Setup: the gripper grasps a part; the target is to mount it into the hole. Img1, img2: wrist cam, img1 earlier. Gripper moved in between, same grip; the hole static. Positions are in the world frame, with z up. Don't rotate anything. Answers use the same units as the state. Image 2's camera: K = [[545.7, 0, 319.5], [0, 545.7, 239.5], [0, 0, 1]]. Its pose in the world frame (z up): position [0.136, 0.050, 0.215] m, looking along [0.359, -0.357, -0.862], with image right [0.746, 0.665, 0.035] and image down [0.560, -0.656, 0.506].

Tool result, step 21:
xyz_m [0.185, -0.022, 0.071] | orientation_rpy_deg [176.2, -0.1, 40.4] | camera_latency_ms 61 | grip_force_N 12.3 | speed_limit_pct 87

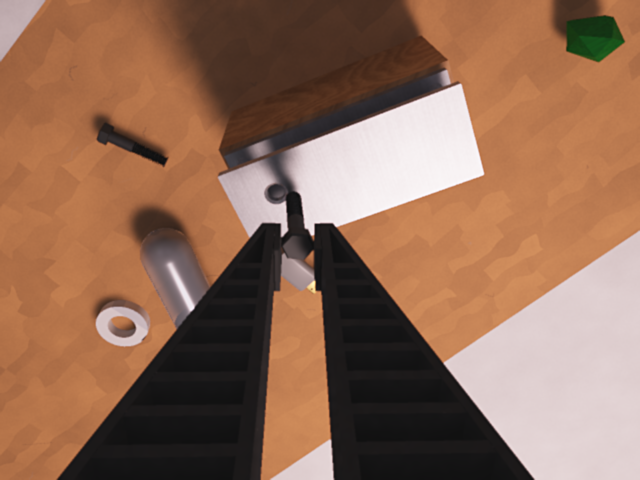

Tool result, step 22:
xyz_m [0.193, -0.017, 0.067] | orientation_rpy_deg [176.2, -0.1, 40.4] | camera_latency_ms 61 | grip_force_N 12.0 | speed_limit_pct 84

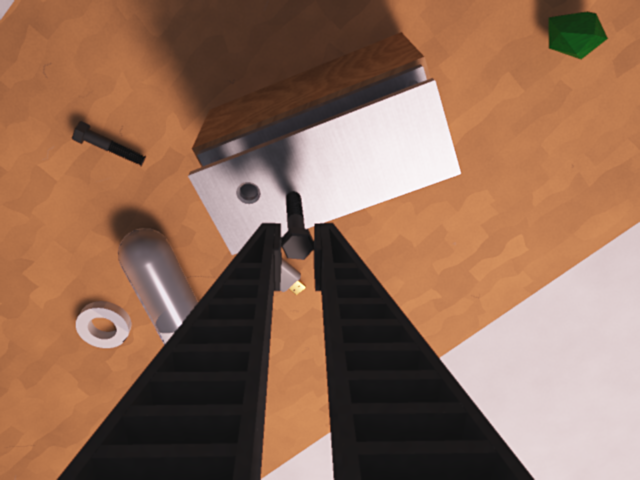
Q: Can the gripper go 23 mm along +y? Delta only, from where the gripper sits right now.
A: [0.000, 0.023, 0.000]
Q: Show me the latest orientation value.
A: [176.2, -0.1, 40.4]
